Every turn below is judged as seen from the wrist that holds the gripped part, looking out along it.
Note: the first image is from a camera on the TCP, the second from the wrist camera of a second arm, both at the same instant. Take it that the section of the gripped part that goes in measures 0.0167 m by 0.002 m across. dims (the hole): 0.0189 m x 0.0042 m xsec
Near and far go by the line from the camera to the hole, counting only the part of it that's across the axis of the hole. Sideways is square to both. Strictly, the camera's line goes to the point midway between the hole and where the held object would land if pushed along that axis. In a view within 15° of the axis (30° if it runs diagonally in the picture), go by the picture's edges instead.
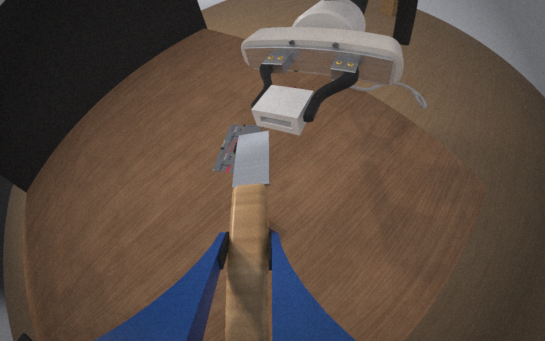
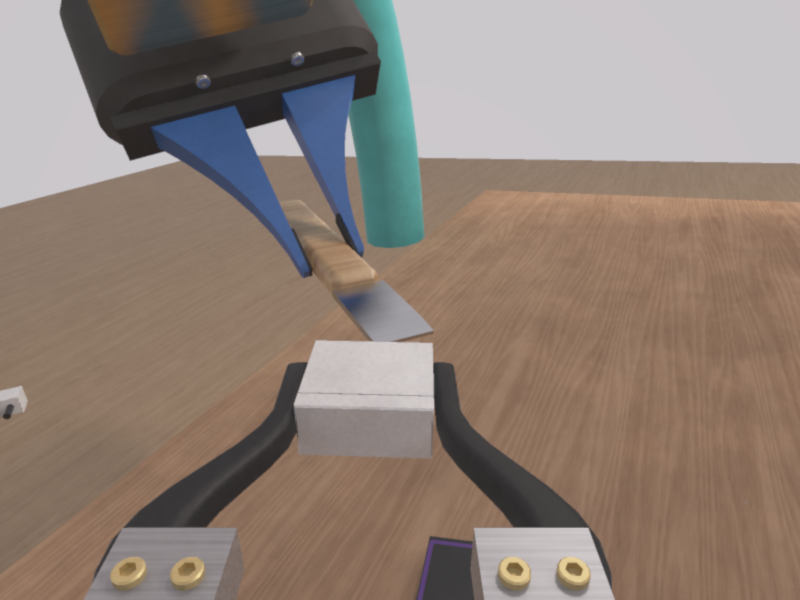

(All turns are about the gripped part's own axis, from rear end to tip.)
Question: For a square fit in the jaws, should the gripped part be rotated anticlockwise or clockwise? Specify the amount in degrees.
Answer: 10° clockwise

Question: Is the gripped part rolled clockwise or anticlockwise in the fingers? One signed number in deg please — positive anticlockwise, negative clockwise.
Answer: +10
